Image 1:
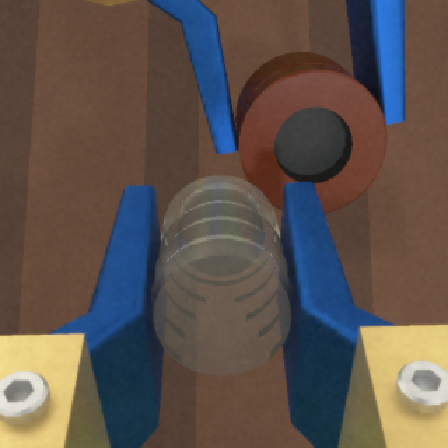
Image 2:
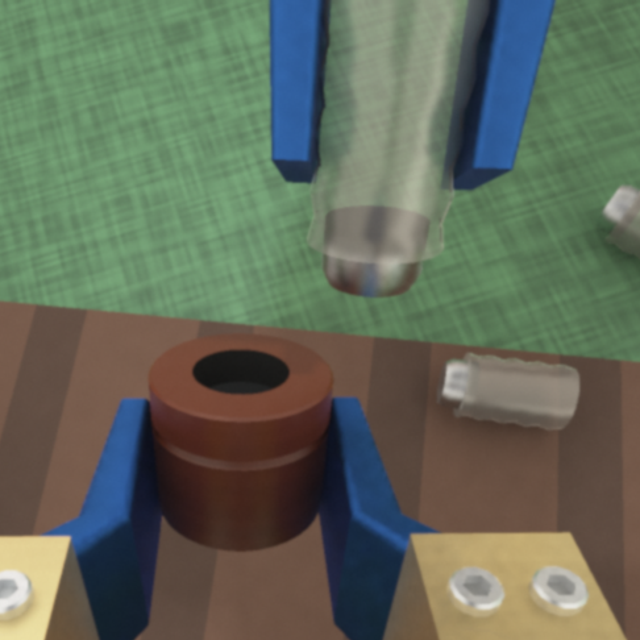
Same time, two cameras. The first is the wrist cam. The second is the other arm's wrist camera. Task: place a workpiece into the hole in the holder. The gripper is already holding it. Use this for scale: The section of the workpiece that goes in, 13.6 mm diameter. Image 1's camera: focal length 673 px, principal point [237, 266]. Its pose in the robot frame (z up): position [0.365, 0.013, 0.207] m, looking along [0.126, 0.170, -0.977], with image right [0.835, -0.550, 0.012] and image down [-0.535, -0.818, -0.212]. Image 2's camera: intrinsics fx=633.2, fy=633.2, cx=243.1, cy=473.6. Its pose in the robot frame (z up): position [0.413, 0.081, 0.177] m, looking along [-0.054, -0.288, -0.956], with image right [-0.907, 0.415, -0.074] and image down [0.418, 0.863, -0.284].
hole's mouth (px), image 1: [313, 146]
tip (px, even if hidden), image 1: [220, 217]
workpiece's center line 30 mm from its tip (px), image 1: [222, 302]
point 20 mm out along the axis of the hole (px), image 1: [331, 181]
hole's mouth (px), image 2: [241, 370]
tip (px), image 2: [368, 282]
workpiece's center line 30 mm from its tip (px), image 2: [403, 17]
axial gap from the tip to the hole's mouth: 10.6 mm
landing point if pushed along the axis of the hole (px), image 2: [359, 351]
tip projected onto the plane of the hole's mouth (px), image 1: [219, 196]

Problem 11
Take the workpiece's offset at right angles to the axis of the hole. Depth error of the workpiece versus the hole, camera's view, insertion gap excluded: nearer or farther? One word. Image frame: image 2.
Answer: farther

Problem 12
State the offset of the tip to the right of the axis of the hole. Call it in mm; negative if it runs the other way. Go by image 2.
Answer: 17.0

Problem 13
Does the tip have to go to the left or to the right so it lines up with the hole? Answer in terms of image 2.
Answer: left

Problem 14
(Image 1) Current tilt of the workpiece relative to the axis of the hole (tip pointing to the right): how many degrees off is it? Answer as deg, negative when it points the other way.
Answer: 0

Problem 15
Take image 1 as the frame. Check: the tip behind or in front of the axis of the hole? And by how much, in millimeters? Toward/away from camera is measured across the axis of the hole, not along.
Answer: behind, 5.0 mm
